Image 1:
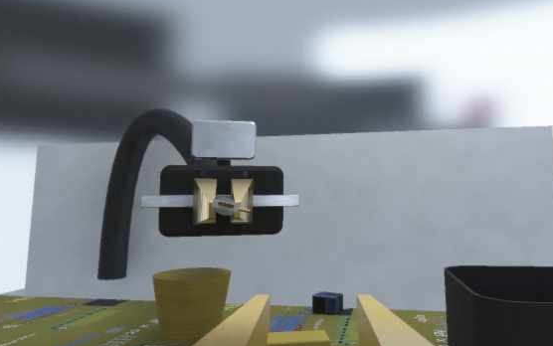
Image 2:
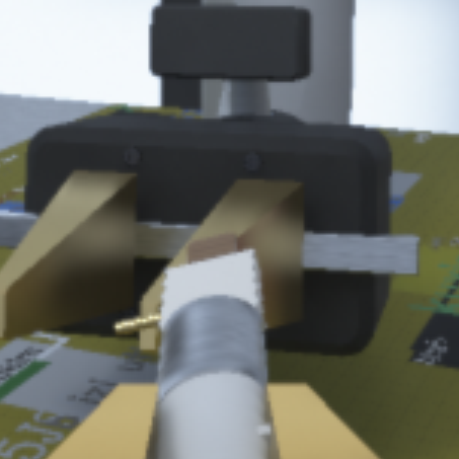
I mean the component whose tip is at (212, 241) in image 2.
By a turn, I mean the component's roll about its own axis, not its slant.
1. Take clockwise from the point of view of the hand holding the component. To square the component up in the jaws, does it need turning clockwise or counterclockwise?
clockwise

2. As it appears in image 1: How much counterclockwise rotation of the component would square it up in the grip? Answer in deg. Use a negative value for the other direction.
14

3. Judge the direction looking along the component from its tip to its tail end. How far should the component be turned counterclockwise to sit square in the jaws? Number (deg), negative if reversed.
14

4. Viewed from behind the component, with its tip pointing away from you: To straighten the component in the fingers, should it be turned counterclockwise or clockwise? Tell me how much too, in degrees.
clockwise, 14°
